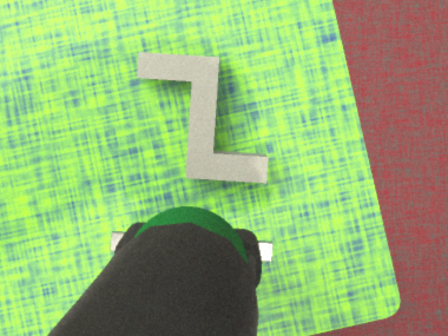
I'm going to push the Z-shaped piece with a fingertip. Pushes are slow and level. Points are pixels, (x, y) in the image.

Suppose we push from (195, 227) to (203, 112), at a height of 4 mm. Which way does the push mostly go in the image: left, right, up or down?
up

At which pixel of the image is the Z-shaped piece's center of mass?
(202, 116)

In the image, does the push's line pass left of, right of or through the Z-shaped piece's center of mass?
Through it

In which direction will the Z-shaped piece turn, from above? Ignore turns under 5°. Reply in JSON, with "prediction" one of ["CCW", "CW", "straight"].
{"prediction": "straight"}
